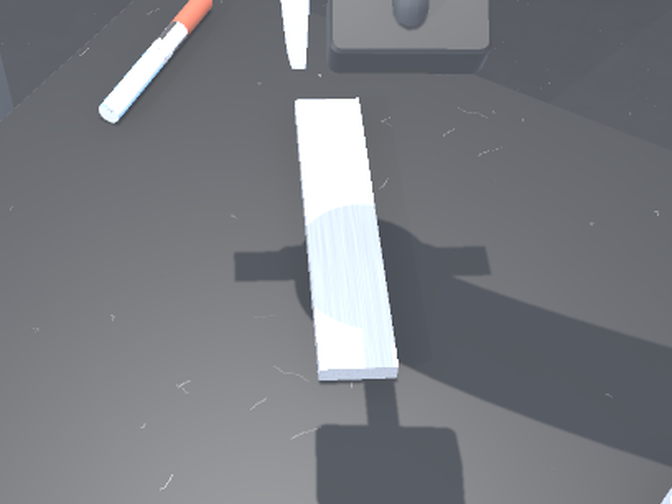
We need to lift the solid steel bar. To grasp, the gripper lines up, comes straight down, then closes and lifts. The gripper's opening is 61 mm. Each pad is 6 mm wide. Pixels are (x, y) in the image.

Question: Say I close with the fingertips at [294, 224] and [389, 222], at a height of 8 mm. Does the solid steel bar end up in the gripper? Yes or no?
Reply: Yes
